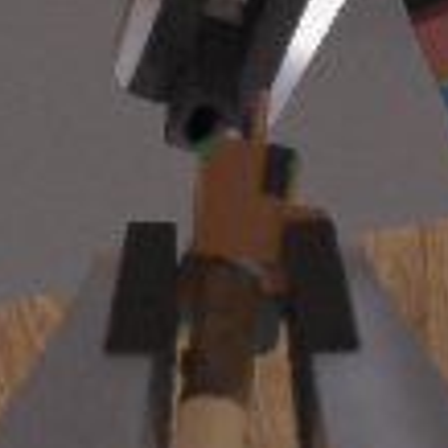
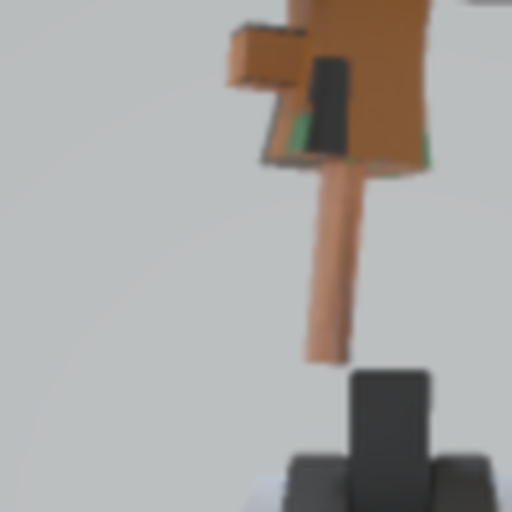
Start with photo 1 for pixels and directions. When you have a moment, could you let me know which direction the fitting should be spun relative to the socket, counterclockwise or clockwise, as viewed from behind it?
Clockwise
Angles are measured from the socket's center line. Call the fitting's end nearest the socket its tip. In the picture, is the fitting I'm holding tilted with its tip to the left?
No
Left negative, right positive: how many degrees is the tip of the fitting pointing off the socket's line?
5°
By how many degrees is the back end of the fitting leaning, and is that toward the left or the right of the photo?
5°, toward the left.
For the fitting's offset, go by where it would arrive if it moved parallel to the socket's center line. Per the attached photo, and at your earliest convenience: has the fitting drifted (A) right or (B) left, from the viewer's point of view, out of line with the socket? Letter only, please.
A
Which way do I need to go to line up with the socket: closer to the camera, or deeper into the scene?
Deeper into the scene.
